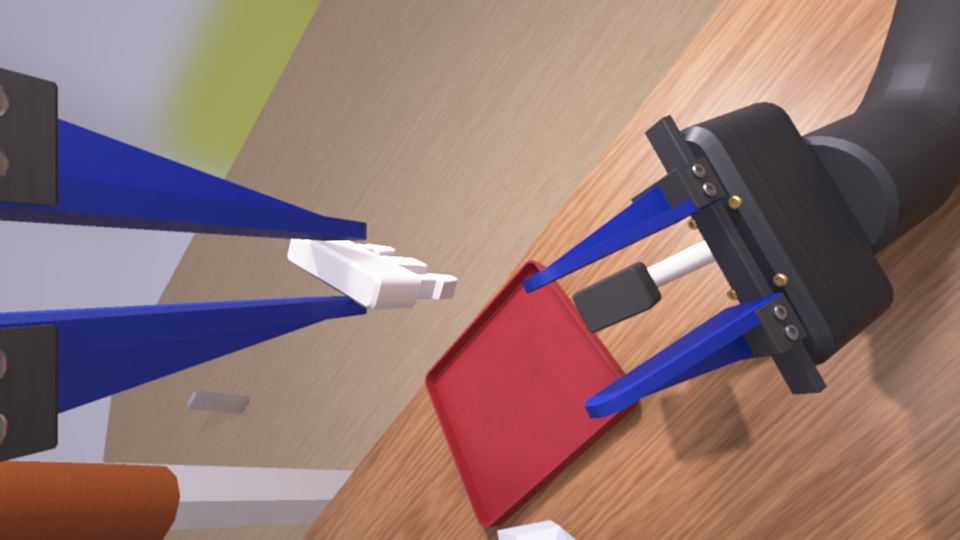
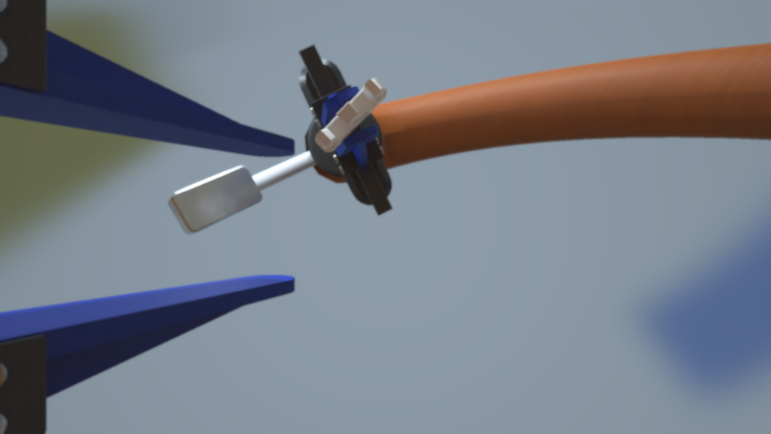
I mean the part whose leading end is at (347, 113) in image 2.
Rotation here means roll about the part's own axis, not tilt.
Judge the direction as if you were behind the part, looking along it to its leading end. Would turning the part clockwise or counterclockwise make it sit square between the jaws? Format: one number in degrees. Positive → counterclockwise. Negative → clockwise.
+19

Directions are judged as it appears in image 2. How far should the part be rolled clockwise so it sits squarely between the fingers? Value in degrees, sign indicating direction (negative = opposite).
+19

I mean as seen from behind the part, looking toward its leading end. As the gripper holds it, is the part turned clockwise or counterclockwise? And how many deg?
Clockwise, 19°
